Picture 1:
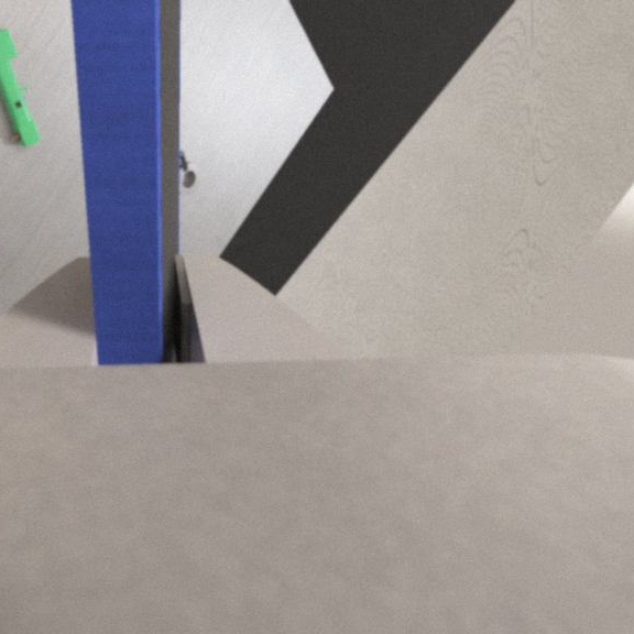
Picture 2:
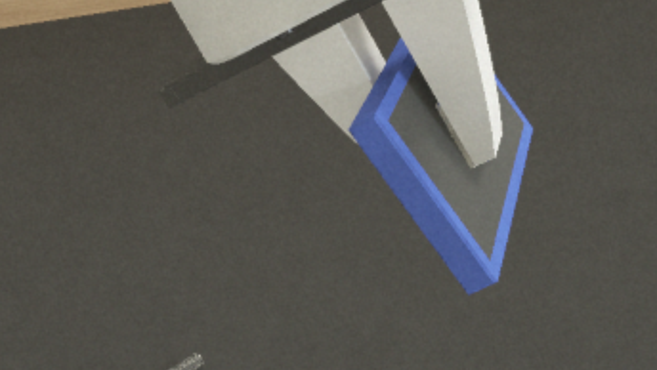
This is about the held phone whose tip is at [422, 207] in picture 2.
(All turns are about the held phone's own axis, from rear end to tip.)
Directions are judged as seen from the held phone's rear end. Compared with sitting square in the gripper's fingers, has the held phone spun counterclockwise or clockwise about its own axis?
Clockwise
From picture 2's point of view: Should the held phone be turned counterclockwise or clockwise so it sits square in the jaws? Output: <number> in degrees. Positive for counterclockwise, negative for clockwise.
-6.4
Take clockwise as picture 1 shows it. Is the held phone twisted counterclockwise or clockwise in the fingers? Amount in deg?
Clockwise, 6.4°
